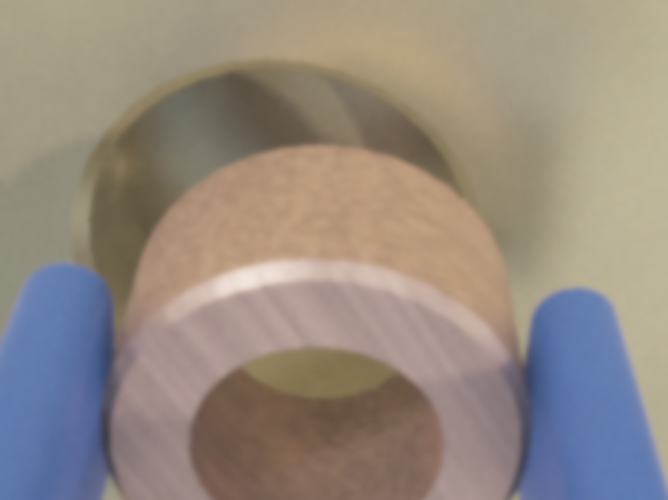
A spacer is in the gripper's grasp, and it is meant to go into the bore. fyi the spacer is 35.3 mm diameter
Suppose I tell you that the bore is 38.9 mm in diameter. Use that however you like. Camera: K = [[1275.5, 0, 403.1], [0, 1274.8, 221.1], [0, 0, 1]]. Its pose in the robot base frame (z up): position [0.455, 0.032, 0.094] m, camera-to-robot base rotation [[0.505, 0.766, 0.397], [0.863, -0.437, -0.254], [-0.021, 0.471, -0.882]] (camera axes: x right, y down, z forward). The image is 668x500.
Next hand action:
Swing the spacer's tail end 3 degrees to the left and 2 degrees toward the viewer, pivoting on its leading end. Move the spacer 5.3 mm to the left. Then slide it straight in.

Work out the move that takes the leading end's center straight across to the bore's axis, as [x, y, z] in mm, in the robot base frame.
[-3.5, -3.9, 0.0]

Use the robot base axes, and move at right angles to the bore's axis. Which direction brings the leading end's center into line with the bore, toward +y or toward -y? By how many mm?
-y, 3.9 mm

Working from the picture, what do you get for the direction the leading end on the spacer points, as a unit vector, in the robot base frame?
[-0.06, -0.02, -1.00]

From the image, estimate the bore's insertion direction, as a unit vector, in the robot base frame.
[0.00, 0.00, -1.00]
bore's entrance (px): (278, 254)
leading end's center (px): (323, 311)
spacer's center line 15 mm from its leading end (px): (318, 413)
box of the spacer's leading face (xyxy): [135, 147, 509, 453]
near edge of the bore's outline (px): (308, 77)
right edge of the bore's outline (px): (467, 287)
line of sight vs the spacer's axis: 35 degrees
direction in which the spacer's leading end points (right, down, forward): [-0.03, -0.51, 0.86]
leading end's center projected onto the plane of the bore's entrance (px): (330, 263)
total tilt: 4 degrees
